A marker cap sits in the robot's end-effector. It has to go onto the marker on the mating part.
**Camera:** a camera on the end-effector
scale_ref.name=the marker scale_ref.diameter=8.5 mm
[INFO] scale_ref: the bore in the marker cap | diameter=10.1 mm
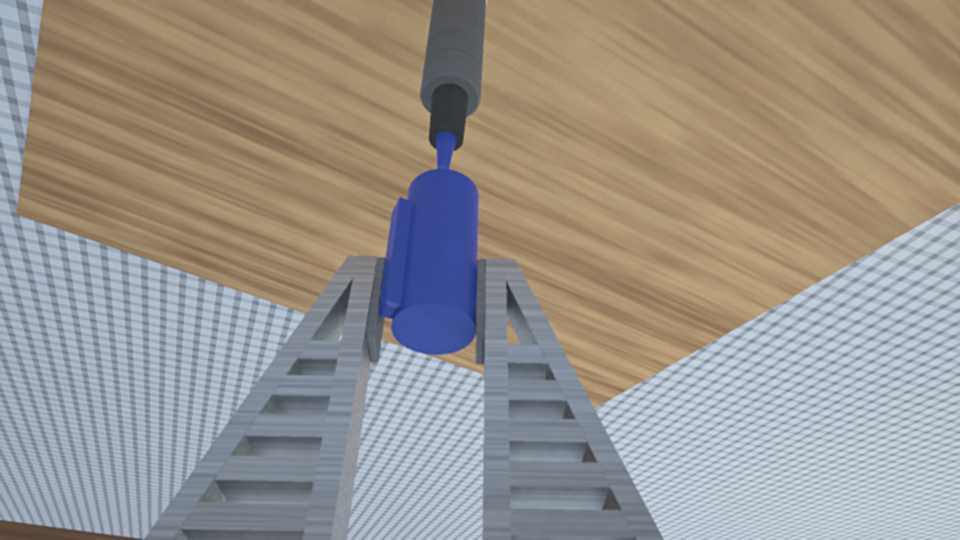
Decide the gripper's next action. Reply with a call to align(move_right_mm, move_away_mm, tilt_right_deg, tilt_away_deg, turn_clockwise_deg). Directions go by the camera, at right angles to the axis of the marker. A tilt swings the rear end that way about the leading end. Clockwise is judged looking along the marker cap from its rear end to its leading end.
align(-0.6, 2.8, -1, 4, 0)
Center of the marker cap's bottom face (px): (443,195)
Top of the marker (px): (443,169)
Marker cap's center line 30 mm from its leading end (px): (434,315)
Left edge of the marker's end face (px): (437,168)
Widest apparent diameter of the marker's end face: 12 px
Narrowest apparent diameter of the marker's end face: 9 px
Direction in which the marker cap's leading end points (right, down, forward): [0.01, -0.74, 0.67]
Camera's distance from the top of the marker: 14.5 cm
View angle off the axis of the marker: 44°
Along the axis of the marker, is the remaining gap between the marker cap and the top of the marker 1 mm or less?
No
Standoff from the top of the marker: 10.1 mm
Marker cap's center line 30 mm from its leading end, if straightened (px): (431,323)
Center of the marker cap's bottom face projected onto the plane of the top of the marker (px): (446,159)
